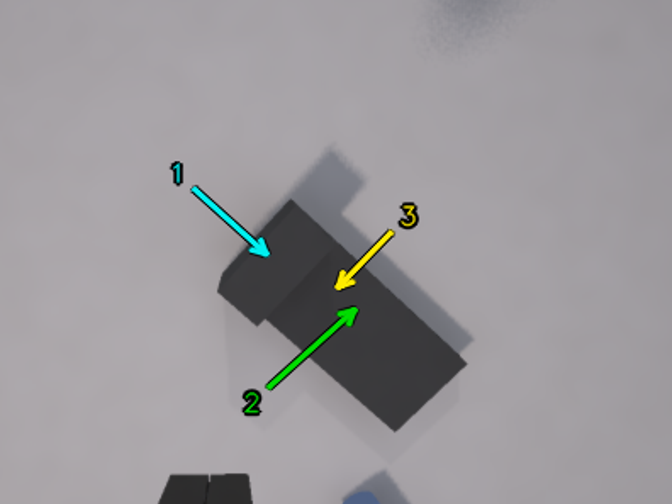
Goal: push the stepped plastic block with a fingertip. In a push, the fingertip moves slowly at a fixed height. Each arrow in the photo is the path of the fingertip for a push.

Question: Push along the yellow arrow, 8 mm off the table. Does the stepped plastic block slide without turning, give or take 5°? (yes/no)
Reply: yes
